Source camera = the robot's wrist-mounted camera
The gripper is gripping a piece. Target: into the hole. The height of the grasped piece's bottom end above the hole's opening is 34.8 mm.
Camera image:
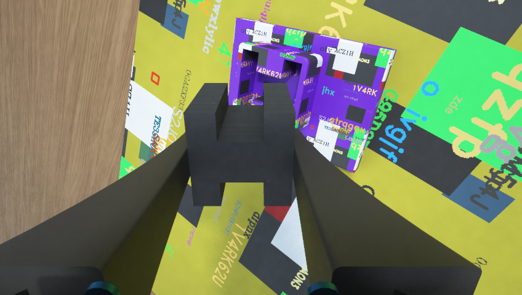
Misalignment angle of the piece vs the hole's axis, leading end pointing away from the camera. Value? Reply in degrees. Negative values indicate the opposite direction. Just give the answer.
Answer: 28

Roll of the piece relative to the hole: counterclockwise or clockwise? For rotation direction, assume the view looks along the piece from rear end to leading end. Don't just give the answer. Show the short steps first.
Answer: Across its leading end, its midline runs from (207, 121) to (285, 121)
Matched to the hole, that would run from (207, 116) to (284, 126)
So it's rolled about 9° counterclockwise
So: counterclockwise

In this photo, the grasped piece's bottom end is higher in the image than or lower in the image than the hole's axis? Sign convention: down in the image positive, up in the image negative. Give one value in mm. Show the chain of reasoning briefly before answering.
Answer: Leading end at (246, 121), hole at (266, 89)
Gap along the axis ≈ 34.8 mm
Pushed straight in, it lands at (279, 107)
Its miss has a component of 21.3 px down in the image
Scale that way ≈ 1.68 px/mm
Offset = 21.3 / 1.68 = 12.7 mm
So: 12.7

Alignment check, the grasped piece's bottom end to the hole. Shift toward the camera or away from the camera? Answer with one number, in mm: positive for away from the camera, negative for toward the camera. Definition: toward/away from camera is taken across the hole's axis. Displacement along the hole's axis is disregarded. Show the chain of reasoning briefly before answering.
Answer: Leading end at (246, 121), hole at (266, 89)
Gap along the axis ≈ 34.8 mm
Pushed straight in, it lands at (279, 107)
Its miss has a component of 6.2 px toward the camera
Scale that way ≈ 1.42 px/mm
Offset = 6.2 / 1.42 = 4.4 mm
So: 4.4

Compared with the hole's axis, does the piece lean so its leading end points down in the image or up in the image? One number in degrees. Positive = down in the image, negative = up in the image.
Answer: -16

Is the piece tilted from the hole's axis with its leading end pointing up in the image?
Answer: yes

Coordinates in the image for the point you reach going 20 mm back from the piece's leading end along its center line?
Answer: (244, 136)

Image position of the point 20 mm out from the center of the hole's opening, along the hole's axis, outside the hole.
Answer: (247, 95)

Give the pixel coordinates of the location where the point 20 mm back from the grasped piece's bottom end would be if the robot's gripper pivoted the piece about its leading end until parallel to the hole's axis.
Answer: (221, 132)
